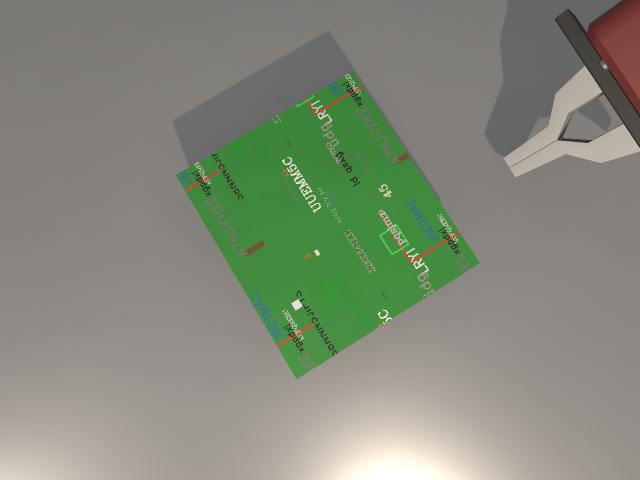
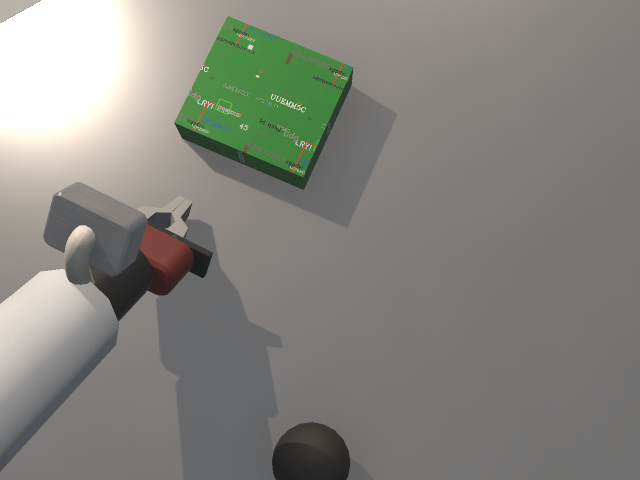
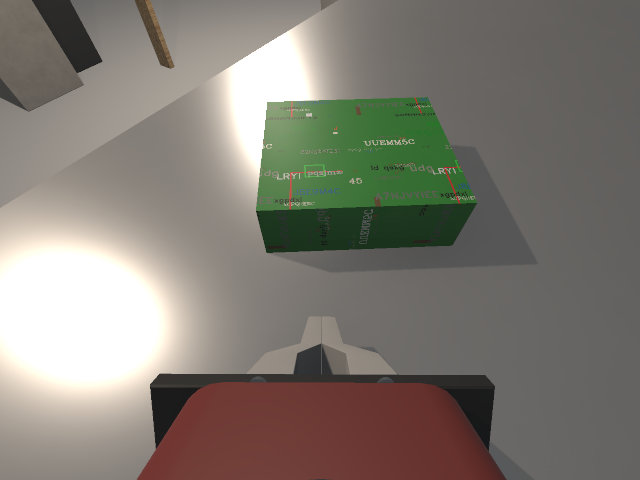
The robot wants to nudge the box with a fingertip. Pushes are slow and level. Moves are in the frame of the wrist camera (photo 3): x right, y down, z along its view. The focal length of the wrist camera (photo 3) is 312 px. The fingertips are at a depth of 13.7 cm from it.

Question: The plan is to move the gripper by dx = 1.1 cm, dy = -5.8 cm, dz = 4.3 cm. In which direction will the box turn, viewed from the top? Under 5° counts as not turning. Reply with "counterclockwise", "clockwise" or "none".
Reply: none

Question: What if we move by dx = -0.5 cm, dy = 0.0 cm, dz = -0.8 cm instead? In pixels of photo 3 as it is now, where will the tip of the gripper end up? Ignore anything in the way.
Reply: [310, 338]

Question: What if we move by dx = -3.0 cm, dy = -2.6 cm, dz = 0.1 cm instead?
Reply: [253, 273]

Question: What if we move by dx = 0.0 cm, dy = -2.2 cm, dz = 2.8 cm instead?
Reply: [321, 274]

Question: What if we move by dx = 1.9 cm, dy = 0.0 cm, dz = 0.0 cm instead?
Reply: [366, 332]

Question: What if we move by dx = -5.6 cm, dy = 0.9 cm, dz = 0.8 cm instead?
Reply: [200, 347]
